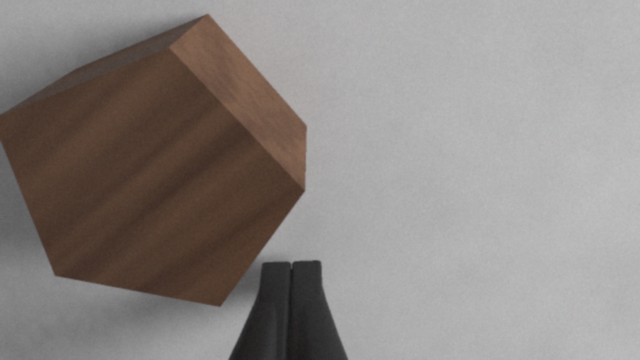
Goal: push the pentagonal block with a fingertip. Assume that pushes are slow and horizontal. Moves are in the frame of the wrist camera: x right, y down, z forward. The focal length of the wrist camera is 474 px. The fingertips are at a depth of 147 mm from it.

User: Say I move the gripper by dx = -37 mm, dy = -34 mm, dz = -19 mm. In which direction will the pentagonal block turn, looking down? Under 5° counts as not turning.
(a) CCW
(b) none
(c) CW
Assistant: c
